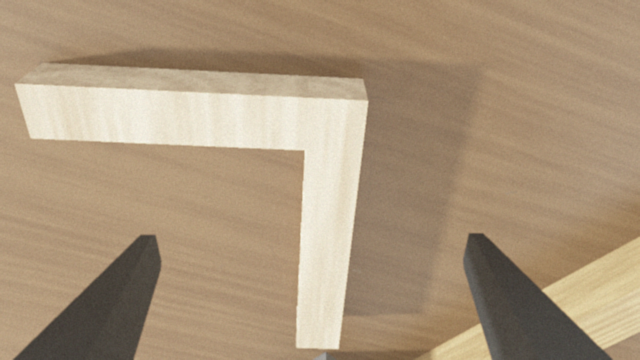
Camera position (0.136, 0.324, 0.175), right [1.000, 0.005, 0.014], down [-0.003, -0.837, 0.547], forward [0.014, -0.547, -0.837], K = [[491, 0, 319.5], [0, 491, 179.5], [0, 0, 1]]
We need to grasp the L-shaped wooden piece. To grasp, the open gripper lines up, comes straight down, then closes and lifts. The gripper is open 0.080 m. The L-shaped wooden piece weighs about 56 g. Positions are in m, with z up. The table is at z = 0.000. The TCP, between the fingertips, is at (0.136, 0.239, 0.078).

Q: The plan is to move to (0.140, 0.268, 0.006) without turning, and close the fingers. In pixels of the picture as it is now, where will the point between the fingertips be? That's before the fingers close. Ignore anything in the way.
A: (322, 48)

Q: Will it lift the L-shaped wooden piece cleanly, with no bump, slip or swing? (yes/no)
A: no

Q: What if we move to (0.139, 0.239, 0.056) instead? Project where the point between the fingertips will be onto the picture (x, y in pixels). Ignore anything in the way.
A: (319, 198)

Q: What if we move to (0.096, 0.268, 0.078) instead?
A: (132, 149)
